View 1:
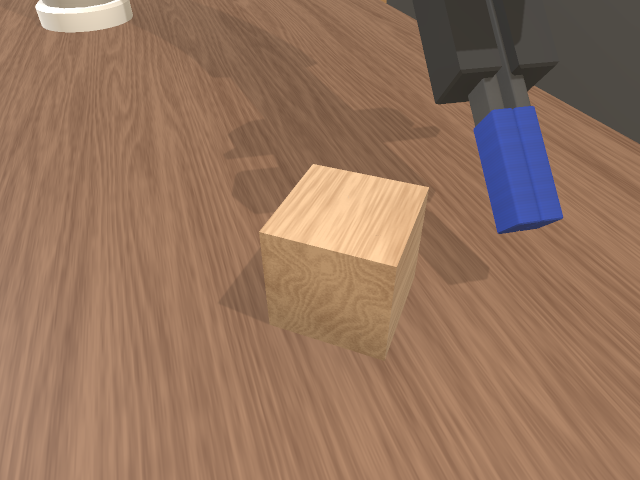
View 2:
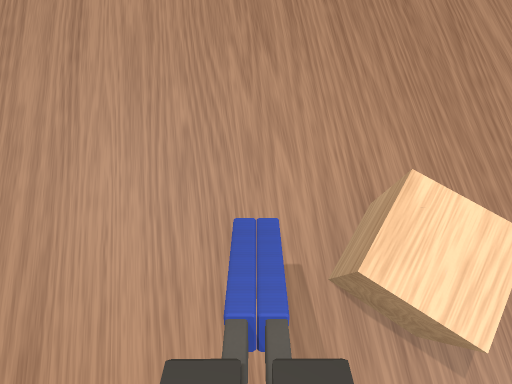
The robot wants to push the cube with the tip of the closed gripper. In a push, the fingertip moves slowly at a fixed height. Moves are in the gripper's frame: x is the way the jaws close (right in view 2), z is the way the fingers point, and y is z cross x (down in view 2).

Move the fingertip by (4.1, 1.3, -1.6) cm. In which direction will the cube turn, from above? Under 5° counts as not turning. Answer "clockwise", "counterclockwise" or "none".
counterclockwise

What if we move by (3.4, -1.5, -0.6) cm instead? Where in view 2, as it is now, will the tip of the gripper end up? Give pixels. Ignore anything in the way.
(353, 211)

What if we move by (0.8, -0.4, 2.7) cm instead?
(272, 190)
